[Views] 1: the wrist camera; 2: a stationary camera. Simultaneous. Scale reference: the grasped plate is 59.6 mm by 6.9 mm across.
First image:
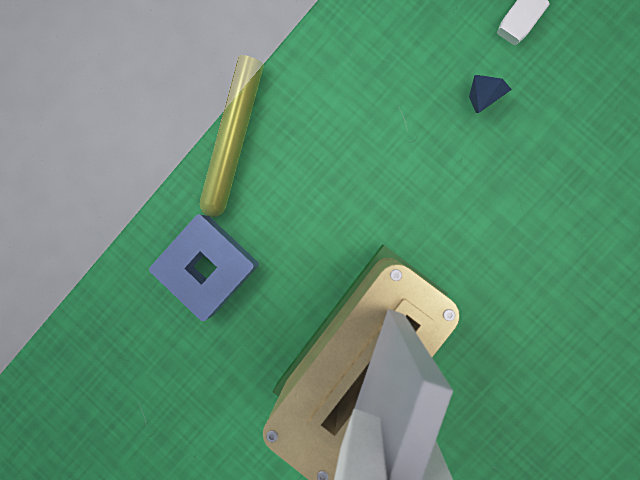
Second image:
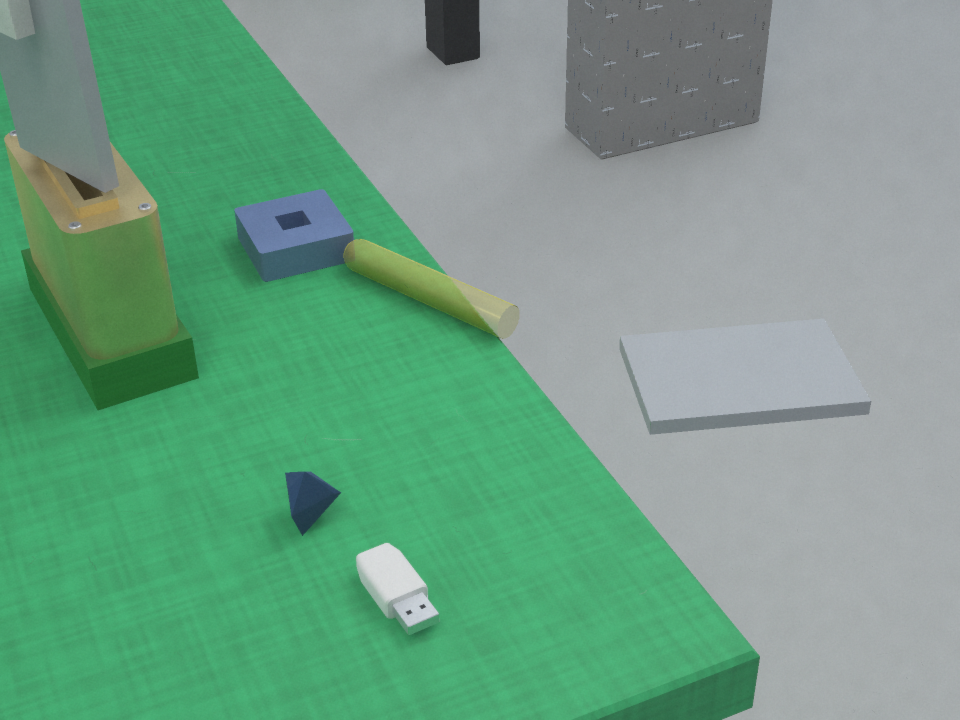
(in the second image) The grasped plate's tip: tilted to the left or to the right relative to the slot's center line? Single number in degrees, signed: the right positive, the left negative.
1
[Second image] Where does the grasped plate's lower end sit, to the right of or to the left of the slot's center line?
left
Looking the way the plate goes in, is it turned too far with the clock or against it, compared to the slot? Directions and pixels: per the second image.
Against it
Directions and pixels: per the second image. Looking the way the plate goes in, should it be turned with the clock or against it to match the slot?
With it
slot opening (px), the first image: [370, 375]
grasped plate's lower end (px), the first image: [373, 377]
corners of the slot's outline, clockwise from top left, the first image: [406, 314], [421, 325], [334, 436], [320, 425]
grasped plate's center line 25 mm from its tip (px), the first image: [377, 399]
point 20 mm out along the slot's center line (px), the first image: [371, 392]
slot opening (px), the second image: [71, 166]
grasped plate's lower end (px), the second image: [68, 166]
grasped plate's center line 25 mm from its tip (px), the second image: [55, 111]
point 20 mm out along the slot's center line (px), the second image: [62, 121]
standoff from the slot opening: 0 mm
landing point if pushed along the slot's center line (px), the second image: [68, 167]
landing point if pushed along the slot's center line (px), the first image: [373, 377]
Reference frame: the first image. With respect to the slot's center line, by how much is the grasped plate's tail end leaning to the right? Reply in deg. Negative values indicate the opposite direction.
1
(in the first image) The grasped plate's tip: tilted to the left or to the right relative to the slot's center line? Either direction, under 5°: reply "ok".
ok
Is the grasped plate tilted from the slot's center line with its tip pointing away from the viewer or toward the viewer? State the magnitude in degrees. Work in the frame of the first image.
1° toward
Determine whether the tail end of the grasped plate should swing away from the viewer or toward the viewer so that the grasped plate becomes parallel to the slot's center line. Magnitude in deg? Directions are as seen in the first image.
1° toward
